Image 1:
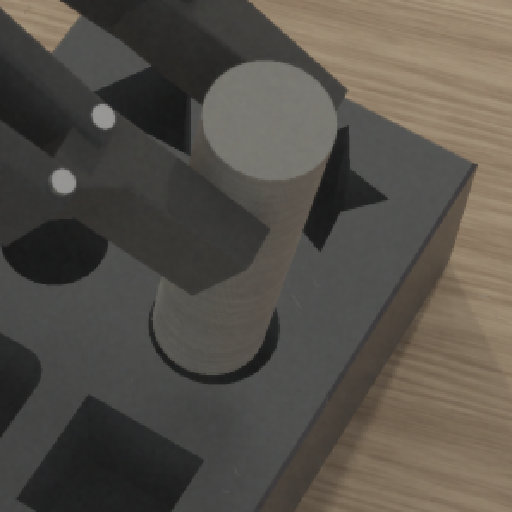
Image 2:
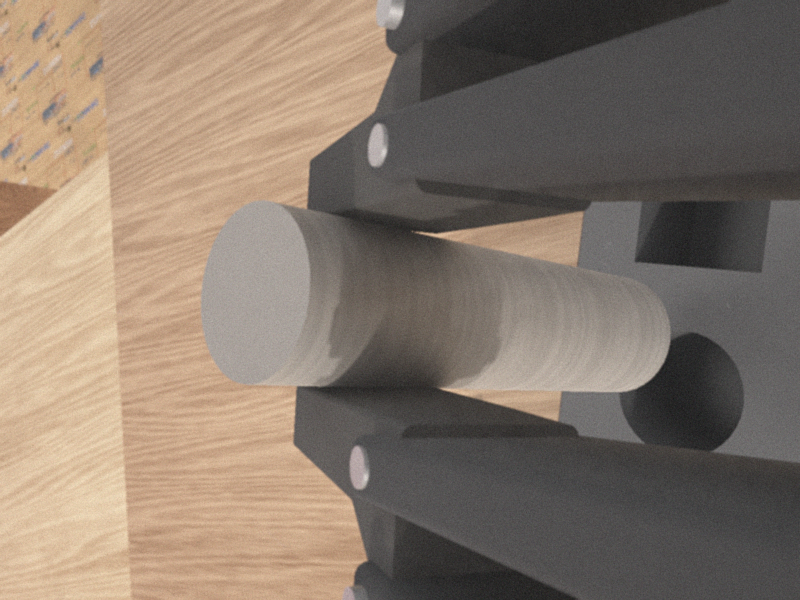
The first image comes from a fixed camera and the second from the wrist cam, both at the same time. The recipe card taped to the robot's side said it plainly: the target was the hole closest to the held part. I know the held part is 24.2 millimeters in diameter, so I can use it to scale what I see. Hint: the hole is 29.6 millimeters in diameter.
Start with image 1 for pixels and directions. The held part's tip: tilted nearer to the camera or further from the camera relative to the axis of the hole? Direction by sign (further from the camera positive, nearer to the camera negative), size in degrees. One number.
4

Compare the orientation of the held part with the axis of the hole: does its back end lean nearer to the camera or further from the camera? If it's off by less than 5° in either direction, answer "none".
none

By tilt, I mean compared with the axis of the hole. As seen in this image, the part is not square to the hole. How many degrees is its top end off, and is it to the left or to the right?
4 degrees, to the right

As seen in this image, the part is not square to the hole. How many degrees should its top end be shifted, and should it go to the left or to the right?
4 degrees, to the left

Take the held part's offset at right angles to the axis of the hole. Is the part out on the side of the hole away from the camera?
No
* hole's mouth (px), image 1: (214, 325)
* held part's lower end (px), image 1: (209, 321)
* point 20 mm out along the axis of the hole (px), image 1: (219, 283)
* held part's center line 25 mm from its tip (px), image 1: (223, 274)
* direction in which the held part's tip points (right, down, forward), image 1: [-0.05, 0.47, 0.88]
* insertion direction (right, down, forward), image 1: [0.00, 0.54, 0.84]
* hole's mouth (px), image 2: (678, 393)
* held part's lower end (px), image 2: (616, 334)
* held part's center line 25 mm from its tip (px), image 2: (548, 326)
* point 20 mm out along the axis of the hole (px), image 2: (643, 397)
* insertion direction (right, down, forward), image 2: [0.64, 0.04, 0.77]
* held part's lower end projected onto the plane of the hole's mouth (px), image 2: (667, 335)
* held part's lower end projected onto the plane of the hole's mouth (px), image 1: (202, 378)

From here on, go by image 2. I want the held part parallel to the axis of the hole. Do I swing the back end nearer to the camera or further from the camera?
nearer
